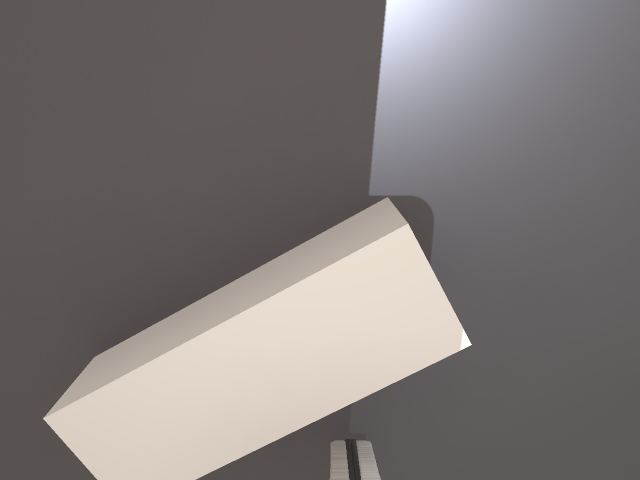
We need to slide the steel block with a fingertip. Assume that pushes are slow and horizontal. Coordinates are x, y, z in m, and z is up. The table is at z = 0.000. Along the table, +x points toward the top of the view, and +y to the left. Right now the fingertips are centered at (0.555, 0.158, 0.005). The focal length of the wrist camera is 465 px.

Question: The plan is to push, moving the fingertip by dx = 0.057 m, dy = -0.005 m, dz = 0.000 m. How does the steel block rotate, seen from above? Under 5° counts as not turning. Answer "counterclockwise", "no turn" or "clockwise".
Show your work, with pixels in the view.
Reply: The push goes from (350, 449) to (377, 237).
In the view, it goes mostly up.
The center of mass is at (260, 351). Projected to the push's height, it's at (262, 337).
The push's line passes right of the center of mass.
Pushing up, right of the center of mass, turns it counterclockwise.
Answer: counterclockwise
